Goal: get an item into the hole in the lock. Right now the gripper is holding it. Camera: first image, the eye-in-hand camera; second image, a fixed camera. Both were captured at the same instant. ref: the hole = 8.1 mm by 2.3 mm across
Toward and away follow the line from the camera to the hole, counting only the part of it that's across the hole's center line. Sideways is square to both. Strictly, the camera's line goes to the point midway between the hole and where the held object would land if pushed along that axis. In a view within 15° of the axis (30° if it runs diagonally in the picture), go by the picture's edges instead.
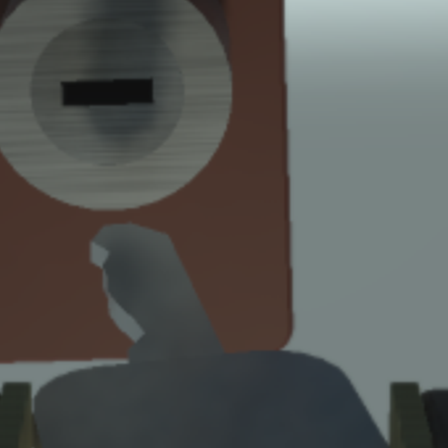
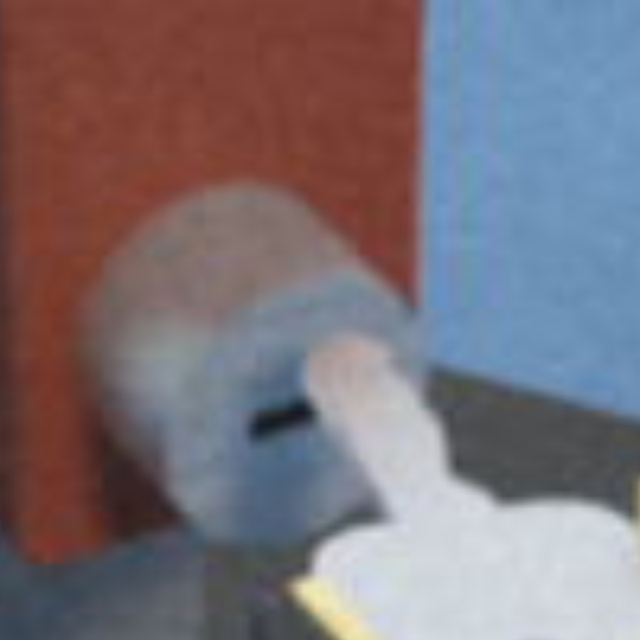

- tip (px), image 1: (117, 234)
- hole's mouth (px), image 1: (107, 92)
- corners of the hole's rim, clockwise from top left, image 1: (61, 81), (152, 78), (153, 103), (62, 106)
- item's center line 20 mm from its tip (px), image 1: (162, 340)
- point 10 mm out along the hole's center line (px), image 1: (101, 127)
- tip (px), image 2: (341, 345)
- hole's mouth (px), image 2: (297, 413)
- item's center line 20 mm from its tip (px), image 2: (427, 490)
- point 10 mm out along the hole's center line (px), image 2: (365, 485)
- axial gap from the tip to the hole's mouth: 7.5 mm
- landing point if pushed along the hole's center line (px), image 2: (289, 292)
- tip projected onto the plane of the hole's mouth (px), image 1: (121, 204)
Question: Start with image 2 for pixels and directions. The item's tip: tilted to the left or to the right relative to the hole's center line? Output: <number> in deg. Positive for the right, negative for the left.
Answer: 8
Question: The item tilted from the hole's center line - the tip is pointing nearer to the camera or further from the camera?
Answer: further
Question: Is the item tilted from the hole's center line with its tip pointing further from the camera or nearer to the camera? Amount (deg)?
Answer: 11° further
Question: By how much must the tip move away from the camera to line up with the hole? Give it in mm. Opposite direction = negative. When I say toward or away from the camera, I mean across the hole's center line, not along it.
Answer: 8.9
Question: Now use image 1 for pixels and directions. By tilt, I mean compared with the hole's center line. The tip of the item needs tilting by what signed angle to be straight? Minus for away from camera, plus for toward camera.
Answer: -2°
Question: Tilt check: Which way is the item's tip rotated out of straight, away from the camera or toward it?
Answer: The tip is rotated 2° toward the camera.
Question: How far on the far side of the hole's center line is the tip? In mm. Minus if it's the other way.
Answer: 10.1
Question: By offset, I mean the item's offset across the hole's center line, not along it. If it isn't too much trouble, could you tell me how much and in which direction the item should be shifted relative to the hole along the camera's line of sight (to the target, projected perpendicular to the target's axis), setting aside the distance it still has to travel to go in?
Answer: 10.1 mm toward the camera
